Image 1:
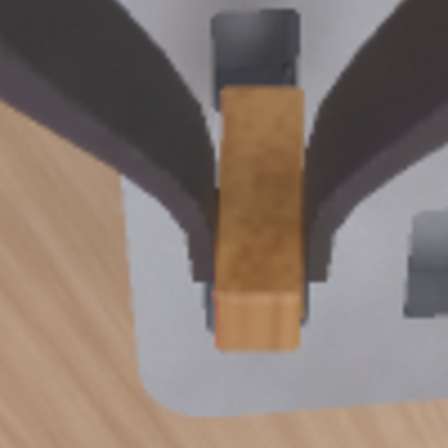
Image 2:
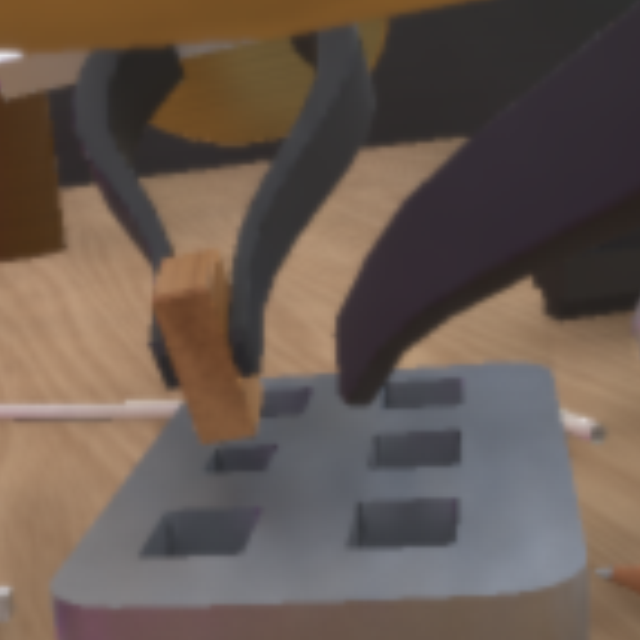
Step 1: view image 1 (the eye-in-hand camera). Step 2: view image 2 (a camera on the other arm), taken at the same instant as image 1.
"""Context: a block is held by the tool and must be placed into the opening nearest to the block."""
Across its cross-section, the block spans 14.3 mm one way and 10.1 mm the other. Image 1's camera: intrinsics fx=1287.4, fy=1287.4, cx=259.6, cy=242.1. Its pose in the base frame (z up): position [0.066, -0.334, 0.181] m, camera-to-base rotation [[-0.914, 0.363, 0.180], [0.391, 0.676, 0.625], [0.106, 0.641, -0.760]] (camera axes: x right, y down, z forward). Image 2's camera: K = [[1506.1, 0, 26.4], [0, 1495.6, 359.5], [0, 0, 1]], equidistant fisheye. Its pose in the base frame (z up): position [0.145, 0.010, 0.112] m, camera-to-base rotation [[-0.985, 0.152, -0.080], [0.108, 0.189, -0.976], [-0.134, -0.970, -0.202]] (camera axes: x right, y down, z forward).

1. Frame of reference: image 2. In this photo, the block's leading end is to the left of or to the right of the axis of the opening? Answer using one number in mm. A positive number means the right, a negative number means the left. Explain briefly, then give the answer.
Tip at [233, 419], opening at [240, 458]
Gap along the axis ≈ 8.2 mm
Pushed straight in, it lands at [237, 464]
Its miss has a component of 3.1 px to the left
Scale that way ≈ 5.62 px/mm
Offset = 3.1 / 5.62 = 0.6 mm
Final answer: -0.6
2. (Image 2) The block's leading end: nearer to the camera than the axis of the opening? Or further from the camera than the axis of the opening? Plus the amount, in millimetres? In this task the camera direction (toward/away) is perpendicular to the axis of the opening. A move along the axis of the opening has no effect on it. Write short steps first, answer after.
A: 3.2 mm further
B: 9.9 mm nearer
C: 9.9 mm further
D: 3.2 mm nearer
Image 2: tip at [233, 419], opening at [240, 458]
Image 1: tip at [262, 117], opening at [255, 62]
Let g be the gap along the axis, d the offset away from image 2's camera, and s the offset to the right in image 2
s ≈ -0.6 mm
In image 2 it looks 7.0 mm out along the axis: 0.96 g + 0.28 d = 7.0
In image 1 it looks 7.1 mm out along the axis: 0.54 g - 0.84 d - 0.02 s = 7.1
Solving: g = 8.2 mm, d = -3.2 mm
Final answer: D
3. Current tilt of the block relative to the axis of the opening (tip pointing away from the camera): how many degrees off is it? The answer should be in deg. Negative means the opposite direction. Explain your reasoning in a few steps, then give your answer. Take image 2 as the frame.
If it were straight, the block would be seen about 75° from end-on
It's seen about 58° from end-on
Its rear end leans 75 - 58 = 17° nearer to the camera, so its tip points further from the camera
Final answer: 17
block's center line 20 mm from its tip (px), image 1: [259, 250]
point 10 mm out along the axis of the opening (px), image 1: [263, 104]
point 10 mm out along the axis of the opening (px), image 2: [234, 405]
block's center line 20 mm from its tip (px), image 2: [201, 324]
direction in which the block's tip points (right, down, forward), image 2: [0.33, 0.83, 0.46]
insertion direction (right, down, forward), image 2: [0.13, 0.97, 0.20]
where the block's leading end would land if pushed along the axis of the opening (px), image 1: [256, 82]
